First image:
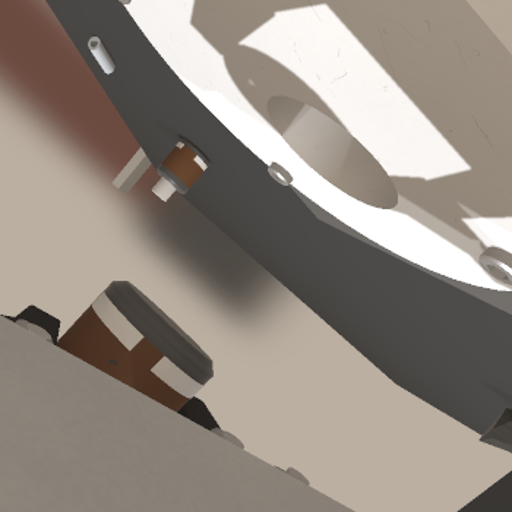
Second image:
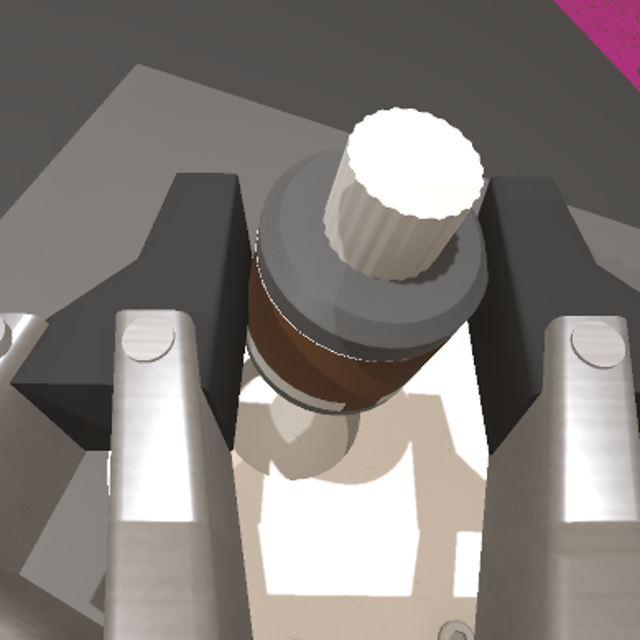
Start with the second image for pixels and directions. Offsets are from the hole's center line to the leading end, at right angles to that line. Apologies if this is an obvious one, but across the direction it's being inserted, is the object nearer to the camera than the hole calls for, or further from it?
nearer
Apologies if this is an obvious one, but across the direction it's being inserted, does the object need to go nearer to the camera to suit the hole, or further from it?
further
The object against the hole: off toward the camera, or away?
toward the camera
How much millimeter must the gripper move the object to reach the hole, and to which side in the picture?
2.3 mm to the left
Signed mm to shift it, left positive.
2.3 mm
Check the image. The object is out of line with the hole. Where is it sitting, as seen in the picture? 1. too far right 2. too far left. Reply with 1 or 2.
1
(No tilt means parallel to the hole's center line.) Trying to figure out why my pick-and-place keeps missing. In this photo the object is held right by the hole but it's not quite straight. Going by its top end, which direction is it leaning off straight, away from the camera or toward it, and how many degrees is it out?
Toward the camera, 3°
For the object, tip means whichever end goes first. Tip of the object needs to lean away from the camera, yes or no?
No
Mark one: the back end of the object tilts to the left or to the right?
right
